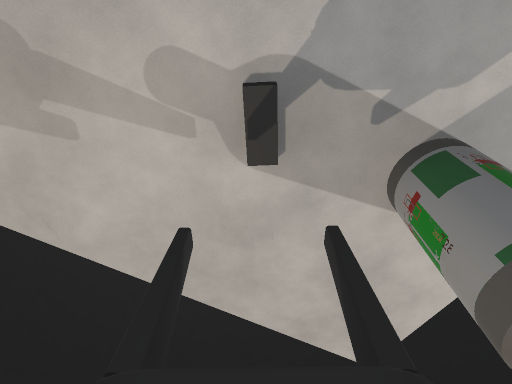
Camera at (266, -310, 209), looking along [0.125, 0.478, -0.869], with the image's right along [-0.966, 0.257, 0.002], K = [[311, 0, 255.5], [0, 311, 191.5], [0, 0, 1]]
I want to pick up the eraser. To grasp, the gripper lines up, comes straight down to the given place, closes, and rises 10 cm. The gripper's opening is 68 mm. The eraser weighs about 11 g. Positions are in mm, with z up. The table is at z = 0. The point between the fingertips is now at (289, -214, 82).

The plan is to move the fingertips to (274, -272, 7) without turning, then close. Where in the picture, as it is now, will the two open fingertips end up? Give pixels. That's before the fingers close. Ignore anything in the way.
(203, 86) and (312, 84)

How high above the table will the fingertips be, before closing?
7 mm

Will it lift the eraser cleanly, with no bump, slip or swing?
Yes

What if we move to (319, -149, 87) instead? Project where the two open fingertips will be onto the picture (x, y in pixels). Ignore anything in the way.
(182, 334) and (294, 332)

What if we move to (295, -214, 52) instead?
(192, 207) and (306, 206)
